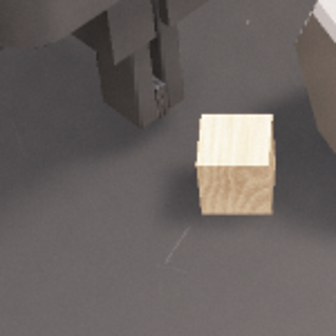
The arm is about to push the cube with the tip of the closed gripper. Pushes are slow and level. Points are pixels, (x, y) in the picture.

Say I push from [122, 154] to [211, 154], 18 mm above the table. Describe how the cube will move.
It slides along with almost no turn.
